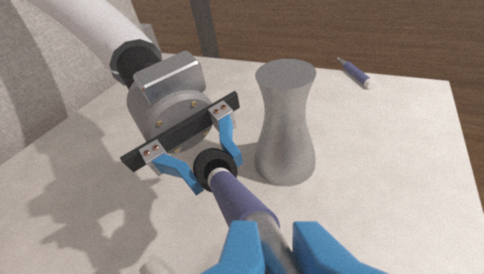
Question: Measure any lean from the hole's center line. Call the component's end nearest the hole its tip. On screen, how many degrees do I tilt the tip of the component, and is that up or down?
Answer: 1.5°, down
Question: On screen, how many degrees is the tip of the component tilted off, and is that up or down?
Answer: 1.5°, up
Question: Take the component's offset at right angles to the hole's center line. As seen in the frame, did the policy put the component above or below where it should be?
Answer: Below
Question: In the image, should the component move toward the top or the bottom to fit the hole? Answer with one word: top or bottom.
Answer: top
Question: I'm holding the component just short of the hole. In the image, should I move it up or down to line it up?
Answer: up
